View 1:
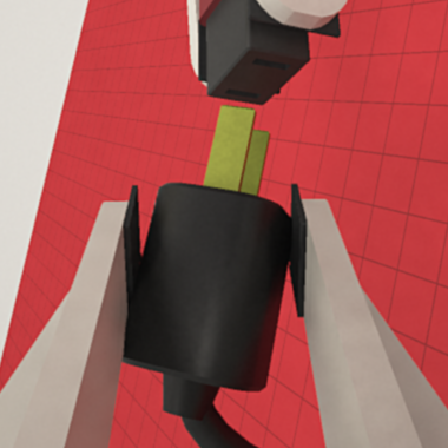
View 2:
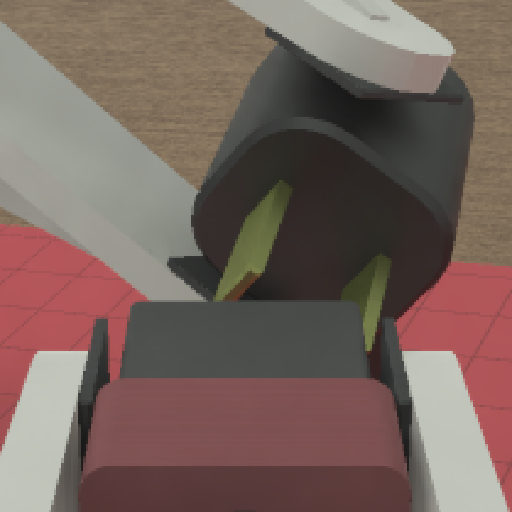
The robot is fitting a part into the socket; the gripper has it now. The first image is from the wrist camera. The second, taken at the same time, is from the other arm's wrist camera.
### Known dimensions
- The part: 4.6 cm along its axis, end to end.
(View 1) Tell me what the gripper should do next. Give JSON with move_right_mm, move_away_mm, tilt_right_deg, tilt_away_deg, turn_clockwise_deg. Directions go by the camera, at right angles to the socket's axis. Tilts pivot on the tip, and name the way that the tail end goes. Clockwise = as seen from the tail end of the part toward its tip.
{"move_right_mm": 2.0, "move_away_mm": -3.8, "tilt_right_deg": 13, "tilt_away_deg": -7, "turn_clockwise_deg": 36}
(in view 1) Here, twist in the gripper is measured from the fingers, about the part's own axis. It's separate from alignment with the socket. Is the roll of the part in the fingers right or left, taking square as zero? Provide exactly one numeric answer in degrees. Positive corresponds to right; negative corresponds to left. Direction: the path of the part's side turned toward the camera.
-16
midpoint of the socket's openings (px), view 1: (256, 79)
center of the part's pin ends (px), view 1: (247, 119)
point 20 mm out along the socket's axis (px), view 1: (260, 182)
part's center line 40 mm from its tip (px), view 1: (199, 341)
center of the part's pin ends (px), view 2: (290, 329)
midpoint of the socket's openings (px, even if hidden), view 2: (244, 362)
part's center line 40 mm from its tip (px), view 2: (352, 128)
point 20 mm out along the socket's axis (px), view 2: (244, 268)
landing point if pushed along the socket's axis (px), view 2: (292, 360)
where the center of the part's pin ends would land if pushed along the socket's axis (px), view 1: (246, 89)
